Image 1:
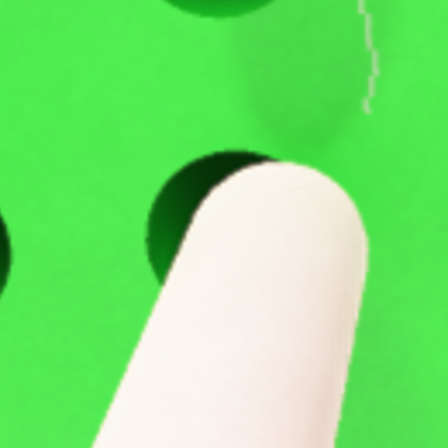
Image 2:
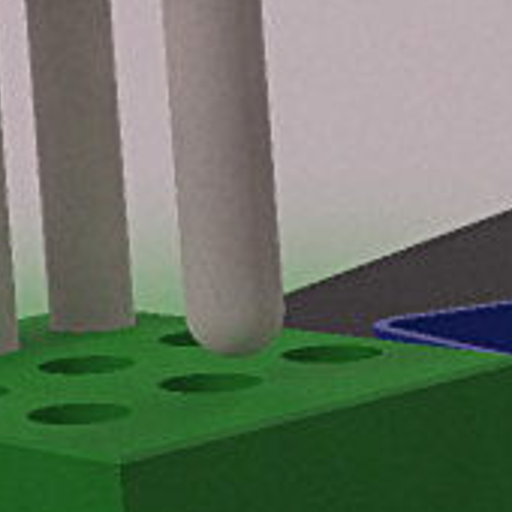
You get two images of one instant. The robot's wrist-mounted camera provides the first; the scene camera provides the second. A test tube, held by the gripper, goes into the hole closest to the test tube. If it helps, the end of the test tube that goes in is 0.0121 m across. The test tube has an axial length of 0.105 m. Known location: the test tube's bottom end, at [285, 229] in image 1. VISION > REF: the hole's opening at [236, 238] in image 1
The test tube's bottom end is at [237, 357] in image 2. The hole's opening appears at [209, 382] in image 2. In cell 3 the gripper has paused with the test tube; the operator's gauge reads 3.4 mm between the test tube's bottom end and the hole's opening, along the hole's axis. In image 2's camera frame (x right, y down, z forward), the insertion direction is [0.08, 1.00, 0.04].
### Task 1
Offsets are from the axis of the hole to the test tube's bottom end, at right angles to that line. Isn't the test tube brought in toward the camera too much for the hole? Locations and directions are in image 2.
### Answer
Yes

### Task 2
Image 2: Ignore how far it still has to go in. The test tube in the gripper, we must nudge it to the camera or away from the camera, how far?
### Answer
Away from the camera, 1.6 mm.
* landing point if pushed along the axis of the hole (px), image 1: [289, 216]
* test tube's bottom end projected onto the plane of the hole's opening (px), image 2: [239, 384]
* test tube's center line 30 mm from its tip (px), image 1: [241, 371]
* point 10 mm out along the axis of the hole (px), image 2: [203, 303]
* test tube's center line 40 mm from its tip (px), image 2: [213, 36]
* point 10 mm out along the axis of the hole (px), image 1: [221, 279]

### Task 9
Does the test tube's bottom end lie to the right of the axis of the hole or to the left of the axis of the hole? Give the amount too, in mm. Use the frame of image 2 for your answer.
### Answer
right, 3.7 mm
